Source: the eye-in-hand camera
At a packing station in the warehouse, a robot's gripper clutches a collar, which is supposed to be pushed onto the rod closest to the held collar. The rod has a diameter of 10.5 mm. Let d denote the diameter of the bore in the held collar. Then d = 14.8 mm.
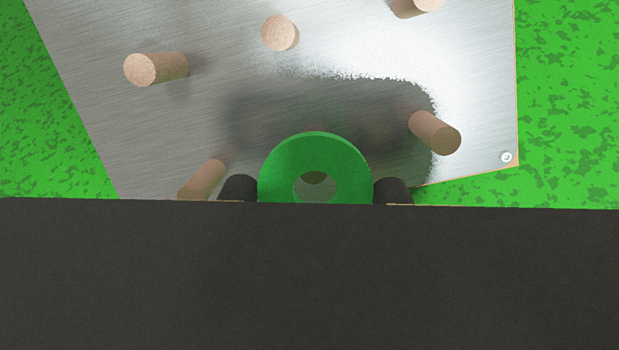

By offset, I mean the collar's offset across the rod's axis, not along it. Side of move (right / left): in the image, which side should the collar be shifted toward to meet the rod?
Left
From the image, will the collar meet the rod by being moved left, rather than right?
Yes
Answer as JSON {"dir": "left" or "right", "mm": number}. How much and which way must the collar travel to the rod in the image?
{"dir": "left", "mm": 0.8}
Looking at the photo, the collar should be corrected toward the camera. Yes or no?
Yes
